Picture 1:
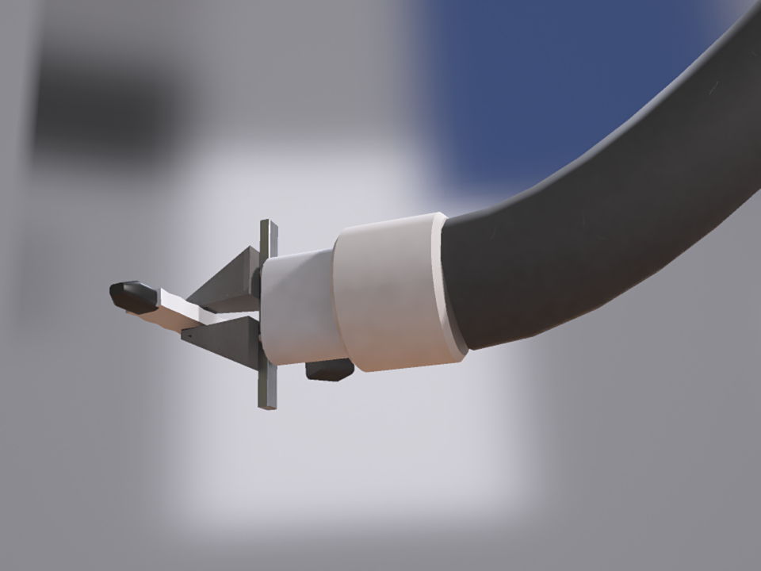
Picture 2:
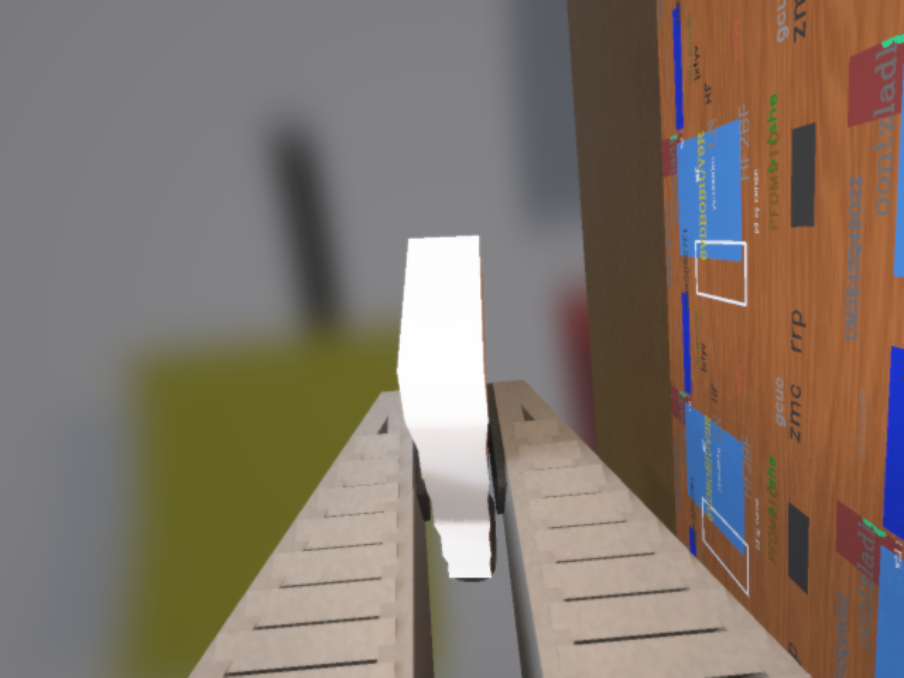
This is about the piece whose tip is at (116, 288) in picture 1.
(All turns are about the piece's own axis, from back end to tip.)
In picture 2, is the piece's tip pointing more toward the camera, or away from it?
away

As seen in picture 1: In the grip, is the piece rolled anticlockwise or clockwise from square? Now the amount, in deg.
5° anticlockwise
